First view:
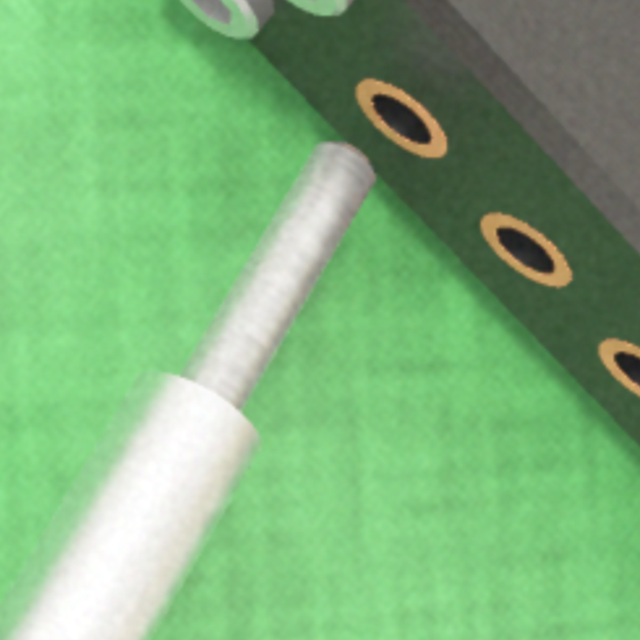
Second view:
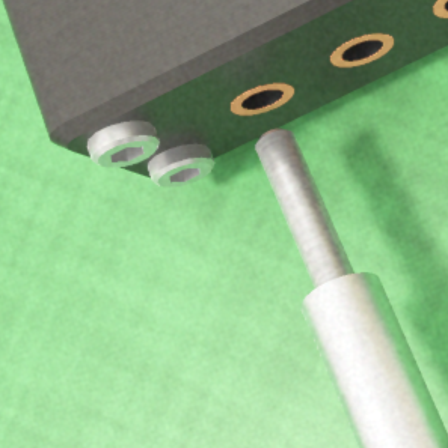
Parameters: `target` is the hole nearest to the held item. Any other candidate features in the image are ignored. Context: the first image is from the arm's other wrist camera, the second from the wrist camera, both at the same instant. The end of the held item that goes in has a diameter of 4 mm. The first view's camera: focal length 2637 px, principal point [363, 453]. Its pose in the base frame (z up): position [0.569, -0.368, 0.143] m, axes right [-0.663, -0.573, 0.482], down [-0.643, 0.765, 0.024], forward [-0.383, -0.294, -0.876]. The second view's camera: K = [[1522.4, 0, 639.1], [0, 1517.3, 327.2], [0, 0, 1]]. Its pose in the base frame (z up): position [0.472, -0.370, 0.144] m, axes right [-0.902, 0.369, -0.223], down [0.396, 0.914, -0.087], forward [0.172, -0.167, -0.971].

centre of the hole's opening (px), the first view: [401, 119]
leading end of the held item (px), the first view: [349, 156]
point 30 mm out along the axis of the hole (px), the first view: [86, 524]
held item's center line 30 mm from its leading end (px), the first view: [91, 596]
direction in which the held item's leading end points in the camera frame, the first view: [0.46, -0.82, 0.35]
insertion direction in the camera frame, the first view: [0.57, -0.77, 0.29]
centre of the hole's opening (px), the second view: [262, 99]
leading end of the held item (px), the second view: [273, 136]
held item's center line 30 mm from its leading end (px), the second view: [388, 405]
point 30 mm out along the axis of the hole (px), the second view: [367, 382]
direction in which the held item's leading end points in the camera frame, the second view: [-0.42, -0.86, 0.28]
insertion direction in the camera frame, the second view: [-0.37, -0.91, 0.17]
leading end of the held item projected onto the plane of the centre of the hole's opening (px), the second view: [261, 104]
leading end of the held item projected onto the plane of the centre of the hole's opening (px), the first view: [384, 112]

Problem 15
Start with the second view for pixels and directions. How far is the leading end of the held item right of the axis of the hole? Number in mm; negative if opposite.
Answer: 0

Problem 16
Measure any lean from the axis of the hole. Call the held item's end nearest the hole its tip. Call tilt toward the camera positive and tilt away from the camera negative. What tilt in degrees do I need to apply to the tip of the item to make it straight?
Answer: +7.5°

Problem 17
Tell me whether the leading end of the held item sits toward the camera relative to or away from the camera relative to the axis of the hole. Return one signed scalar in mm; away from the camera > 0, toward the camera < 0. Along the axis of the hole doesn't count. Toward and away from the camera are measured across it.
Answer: 1

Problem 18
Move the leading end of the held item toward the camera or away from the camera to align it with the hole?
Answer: toward

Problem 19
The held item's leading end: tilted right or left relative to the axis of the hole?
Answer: left
